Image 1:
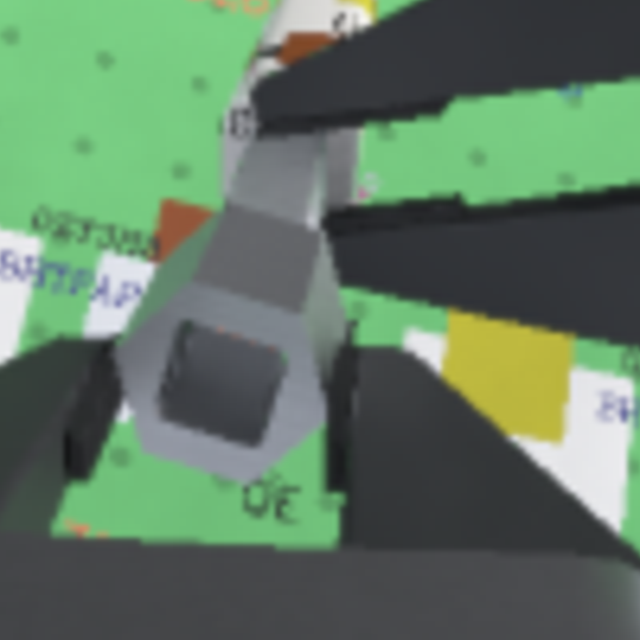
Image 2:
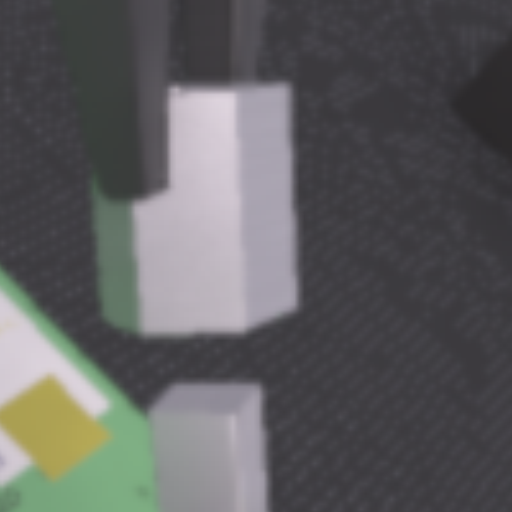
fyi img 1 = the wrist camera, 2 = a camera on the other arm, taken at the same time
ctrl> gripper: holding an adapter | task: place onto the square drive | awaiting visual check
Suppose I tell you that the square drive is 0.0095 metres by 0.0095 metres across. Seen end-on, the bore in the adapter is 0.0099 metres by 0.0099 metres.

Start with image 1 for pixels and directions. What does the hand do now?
Roll the adapter 16 degrees counterclockwise, as seen from its back end. Then guide it straight on.
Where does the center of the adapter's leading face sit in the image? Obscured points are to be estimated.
[253, 293]
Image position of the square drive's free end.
[261, 264]
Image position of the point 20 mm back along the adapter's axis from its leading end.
[224, 372]
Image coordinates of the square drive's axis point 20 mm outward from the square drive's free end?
[242, 335]
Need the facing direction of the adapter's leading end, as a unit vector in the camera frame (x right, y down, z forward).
[0.02, -0.26, 0.97]
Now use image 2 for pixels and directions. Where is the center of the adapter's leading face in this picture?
[199, 315]
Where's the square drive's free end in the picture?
[205, 398]
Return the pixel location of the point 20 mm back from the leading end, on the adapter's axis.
[188, 117]
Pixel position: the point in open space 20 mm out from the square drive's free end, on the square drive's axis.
[191, 206]
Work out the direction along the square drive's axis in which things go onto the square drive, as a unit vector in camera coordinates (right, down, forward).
[0.03, 0.92, 0.39]
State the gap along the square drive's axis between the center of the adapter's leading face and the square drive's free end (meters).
0.0088 m
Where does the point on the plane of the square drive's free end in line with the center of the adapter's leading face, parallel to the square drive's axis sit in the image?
[205, 398]
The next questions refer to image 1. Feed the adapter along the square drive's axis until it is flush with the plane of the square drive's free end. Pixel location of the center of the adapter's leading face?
[261, 264]
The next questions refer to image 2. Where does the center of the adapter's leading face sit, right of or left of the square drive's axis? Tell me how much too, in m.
0.0000 m
